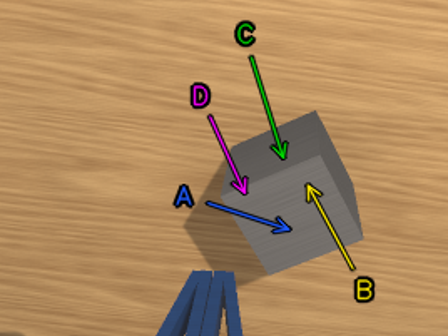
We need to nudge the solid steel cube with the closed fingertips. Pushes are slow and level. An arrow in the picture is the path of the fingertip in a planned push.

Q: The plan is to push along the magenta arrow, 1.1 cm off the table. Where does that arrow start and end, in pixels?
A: From [210, 116] to [244, 192]

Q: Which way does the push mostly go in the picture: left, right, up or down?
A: down

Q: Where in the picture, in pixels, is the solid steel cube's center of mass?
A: [293, 189]

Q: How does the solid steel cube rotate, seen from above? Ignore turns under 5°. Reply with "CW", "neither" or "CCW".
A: CCW
